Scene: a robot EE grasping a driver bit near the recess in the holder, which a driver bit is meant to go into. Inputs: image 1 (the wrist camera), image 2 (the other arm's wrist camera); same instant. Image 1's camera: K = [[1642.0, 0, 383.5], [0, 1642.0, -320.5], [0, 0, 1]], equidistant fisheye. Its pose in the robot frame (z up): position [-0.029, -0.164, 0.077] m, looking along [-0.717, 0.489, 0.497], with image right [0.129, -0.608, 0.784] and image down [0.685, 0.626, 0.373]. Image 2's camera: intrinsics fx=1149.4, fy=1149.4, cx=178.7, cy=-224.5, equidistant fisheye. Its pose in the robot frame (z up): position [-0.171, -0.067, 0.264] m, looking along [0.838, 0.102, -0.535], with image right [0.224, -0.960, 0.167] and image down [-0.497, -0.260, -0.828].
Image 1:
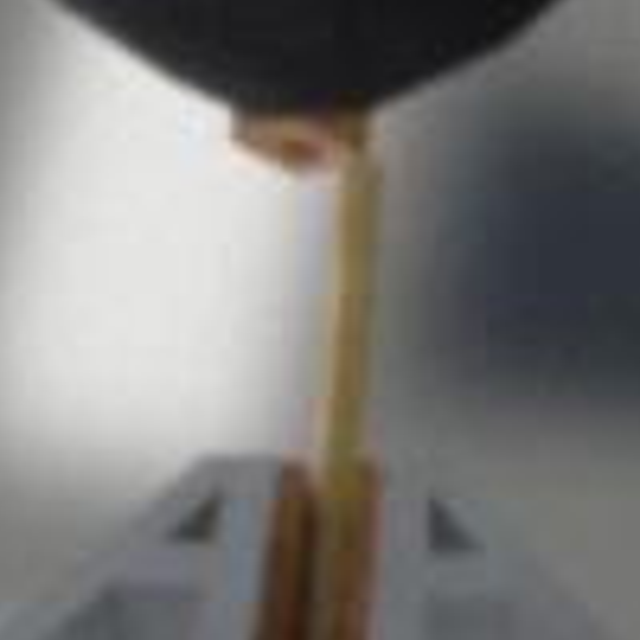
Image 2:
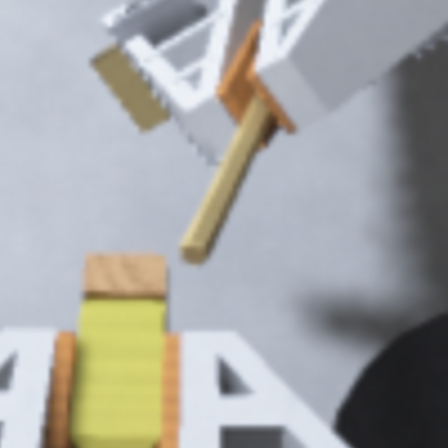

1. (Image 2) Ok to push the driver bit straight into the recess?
Not yet. Tilt the driver bit's back end 15° left and 15° toward the camera, pivoting on its tip. Roll it 15° counterclockwise, as seen from its back end. Move the driver bit 6.9 mm left and 1.3 mm away from the camera. Then guide it straight in.

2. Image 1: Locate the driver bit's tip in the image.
(362, 166)

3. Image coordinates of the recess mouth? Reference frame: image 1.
(298, 150)

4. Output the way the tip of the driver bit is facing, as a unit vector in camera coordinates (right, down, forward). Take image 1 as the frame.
[0.05, -0.46, 0.89]

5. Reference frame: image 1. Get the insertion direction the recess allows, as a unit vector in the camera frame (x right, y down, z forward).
[0.07, -0.76, 0.65]

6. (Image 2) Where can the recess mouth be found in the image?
(128, 279)

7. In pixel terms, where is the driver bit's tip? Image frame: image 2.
(193, 255)

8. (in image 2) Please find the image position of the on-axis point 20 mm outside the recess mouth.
(135, 150)

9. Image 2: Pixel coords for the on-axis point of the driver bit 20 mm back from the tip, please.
(235, 166)

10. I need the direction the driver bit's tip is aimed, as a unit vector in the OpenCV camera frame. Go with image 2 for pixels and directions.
[-0.27, 0.19, -0.94]

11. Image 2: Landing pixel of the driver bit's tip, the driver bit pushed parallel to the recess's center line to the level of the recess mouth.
(193, 274)

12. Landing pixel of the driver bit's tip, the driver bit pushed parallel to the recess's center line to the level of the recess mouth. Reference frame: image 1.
(364, 136)

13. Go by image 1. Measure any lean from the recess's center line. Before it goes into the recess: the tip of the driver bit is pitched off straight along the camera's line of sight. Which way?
Away from the lens

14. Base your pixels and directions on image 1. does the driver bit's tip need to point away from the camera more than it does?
no
